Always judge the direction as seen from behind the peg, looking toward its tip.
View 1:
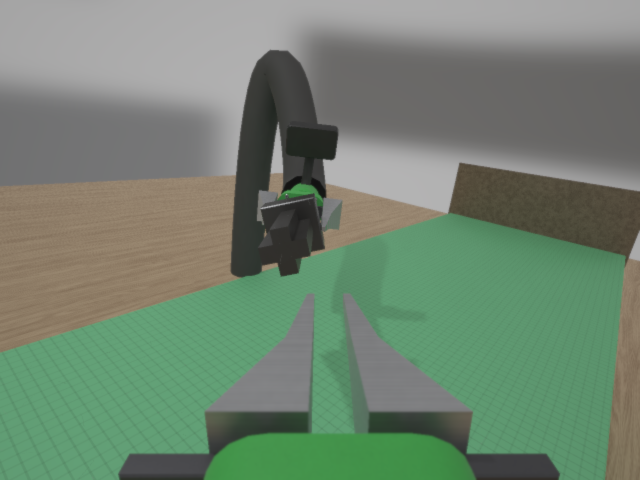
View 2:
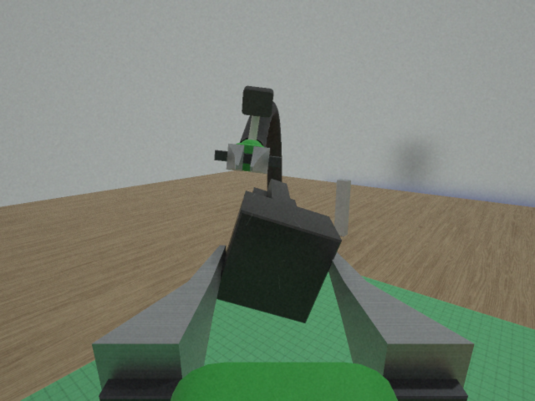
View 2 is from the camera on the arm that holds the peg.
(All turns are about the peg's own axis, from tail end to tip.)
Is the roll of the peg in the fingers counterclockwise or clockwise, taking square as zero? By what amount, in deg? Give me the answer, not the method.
Clockwise, 18 deg
